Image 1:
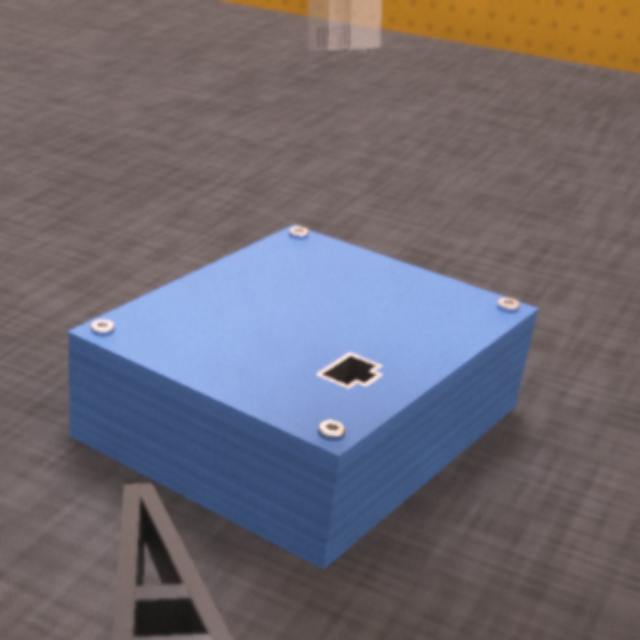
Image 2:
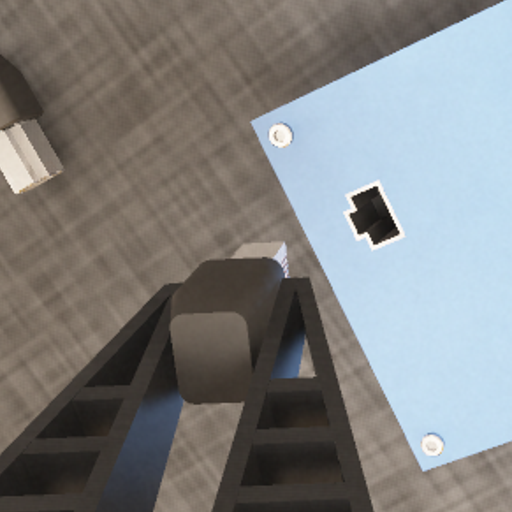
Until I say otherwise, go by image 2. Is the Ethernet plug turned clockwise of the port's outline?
Yes.
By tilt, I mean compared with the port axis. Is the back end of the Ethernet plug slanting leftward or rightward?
It slants rightward.
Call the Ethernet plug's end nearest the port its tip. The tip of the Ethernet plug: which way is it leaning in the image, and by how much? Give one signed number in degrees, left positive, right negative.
11°
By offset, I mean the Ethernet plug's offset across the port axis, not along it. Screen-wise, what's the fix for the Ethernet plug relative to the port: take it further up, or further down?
Take it further down on the screen.
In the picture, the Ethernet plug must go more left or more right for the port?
More left
